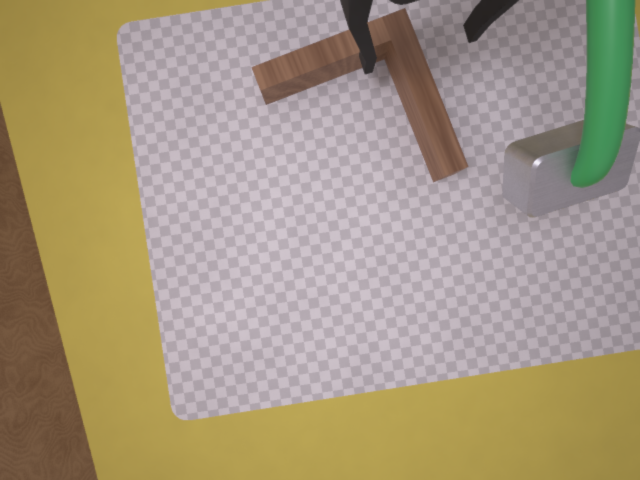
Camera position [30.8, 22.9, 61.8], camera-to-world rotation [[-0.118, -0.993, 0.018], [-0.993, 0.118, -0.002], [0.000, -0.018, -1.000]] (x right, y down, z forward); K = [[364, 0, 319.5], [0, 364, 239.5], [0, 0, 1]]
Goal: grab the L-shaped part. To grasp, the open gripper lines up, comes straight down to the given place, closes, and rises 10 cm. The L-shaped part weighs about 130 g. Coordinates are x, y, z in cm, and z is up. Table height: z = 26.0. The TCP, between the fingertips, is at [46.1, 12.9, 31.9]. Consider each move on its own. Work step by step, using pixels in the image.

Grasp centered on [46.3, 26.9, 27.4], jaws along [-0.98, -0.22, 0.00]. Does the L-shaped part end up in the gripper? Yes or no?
Open fingertips: [244, 49] and [273, 130]
Their height above the table: 1.4 cm
Way in: clear.
The fingers overlap it by 2.0 cm from their tips.
Width at the pads: 2.2 cm
Once gripped, the pads press on it head-on.
Weight: about 130 g
Center of mass: [375, 82], 10.9 cm horizontally from the middle of where it's gripped
The pads can hold that.
Answer: Yes

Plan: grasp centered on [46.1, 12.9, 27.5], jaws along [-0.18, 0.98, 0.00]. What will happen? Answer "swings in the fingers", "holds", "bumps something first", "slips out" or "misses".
Open fingertips: [363, 86] and [447, 61]
Their height above the table: 1.5 cm
Way in: clear.
The fingers overlap it by 1.9 cm from their tips.
Width at the pads: 2.3 cm
Once gripped, the pads press on it head-on.
Weight: about 130 g
Center of mass: [375, 82], 3.4 cm horizontally from the middle of where it's gripped
The pads can hold that.
Answer: holds

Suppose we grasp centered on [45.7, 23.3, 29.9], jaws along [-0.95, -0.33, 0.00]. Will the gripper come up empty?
Open fingertips: [275, 37] and [316, 121]
Their height above the table: 3.9 cm
Way in: clear.
Between the pads: nothing. They close 0.5 cm short of it.
Answer: Yes.

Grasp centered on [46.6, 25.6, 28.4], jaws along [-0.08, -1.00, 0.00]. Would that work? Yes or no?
Open fingertips: [225, 81] and [315, 78]
Their height above the table: 2.4 cm
Way in: a finger hits the L-shaped part at [315, 64].
Answer: No

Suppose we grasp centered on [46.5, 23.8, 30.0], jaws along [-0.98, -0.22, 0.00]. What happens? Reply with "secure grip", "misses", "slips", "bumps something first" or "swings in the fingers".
Open fingertips: [273, 26] and [304, 115]
Their height above the table: 4.0 cm
Way in: clear.
Between the pads: nothing. They close 0.6 cm short of it.
Answer: misses

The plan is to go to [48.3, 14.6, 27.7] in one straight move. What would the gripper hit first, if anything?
Path of the gripper's tip: [418, 48] to [385, 52]
Height above the table: 5.9 cm to 1.7 cm
After 3.1 cm, a finger hits the L-shaped part at [350, 55].
Answer: The L-shaped part
